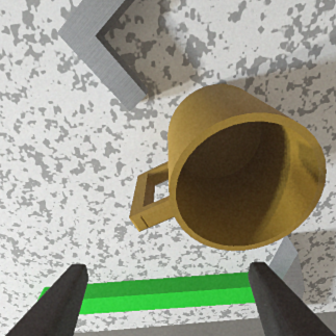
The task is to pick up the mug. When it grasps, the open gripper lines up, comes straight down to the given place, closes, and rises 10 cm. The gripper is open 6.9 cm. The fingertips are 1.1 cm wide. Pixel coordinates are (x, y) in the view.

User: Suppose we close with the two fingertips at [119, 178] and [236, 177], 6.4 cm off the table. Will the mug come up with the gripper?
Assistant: Yes.
